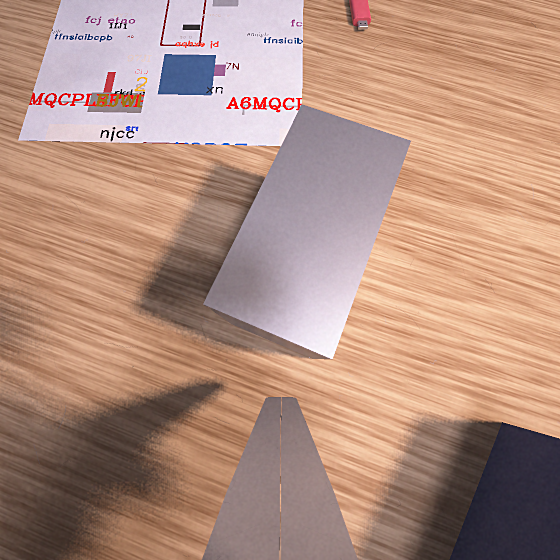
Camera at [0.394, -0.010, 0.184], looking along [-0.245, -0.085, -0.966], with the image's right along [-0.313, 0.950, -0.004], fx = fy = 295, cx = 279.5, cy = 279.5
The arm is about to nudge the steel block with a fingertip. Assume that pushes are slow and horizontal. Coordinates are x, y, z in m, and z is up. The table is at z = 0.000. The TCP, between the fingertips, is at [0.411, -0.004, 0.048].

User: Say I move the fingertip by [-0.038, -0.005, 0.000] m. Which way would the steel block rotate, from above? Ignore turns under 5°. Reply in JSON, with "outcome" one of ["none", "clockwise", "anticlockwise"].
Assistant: {"outcome": "none"}

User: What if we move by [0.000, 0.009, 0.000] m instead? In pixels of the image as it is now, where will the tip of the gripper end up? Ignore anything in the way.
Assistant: [301, 408]

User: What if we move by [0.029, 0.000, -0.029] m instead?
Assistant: [263, 451]
